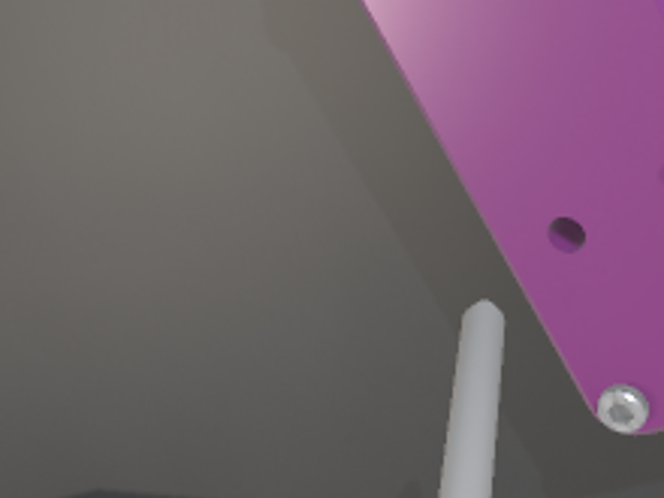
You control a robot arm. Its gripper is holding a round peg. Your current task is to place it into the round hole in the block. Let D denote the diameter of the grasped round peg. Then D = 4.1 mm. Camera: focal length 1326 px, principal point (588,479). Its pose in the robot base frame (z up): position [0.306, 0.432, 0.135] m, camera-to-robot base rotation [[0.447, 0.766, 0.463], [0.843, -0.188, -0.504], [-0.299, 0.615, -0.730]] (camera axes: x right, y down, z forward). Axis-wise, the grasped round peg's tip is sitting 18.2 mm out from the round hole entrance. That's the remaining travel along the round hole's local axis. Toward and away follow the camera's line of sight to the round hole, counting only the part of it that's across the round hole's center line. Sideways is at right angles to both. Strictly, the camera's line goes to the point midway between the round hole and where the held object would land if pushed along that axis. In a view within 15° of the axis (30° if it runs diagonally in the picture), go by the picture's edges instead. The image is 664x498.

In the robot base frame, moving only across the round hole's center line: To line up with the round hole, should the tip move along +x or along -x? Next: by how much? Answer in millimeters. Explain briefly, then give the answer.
Move right ≈ 2.7 mm, along [0.85, 0.53, 0.00]
Move to the far side ≈ 0.0 mm, along [0.53, -0.85, 0.00]
x: 2.7 × 0.85 + 0.0 × 0.53 = 2.3 mm
Final answer: +x, 2.3 mm
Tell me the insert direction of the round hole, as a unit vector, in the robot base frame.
[0.00, 0.00, -1.00]
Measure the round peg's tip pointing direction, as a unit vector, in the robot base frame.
[-0.09, -0.30, -0.95]
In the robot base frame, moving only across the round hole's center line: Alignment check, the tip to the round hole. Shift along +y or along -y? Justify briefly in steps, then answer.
Move right ≈ 2.7 mm, along [0.85, 0.53, 0.00]
Move to the far side ≈ 0.0 mm, along [0.53, -0.85, 0.00]
y: 2.7 × 0.53 + 0.0 × -0.85 = 1.4 mm
Final answer: +y
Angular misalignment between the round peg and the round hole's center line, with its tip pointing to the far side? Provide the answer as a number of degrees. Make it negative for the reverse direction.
+12
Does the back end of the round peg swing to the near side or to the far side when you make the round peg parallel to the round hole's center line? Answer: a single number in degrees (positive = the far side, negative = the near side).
+12
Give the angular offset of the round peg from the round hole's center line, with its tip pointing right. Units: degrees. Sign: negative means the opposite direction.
-14
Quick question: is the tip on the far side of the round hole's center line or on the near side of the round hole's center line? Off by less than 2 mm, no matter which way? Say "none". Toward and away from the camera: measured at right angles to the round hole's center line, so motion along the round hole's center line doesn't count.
none
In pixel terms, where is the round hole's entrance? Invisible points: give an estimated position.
(566,235)
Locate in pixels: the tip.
(485,309)
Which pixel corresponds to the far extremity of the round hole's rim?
(557,248)
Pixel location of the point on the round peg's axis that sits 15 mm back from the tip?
(476,394)
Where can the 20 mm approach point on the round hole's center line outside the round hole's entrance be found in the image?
(501,335)
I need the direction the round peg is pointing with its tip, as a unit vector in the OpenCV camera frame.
[-0.01, -0.60, 0.80]
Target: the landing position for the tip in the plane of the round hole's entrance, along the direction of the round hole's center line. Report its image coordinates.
(545,220)
